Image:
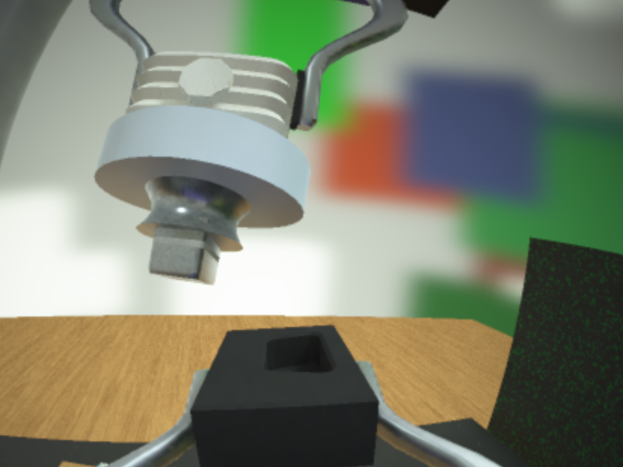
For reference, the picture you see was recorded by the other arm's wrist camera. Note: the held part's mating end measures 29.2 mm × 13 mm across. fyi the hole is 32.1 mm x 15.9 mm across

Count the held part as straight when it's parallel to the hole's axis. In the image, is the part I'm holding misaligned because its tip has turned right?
No
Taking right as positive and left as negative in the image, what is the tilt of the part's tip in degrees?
-15°
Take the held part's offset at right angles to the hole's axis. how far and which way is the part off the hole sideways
27.4 mm left
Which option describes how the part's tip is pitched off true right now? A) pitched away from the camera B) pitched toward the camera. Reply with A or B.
B
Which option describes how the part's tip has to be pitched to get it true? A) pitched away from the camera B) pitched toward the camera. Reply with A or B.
A
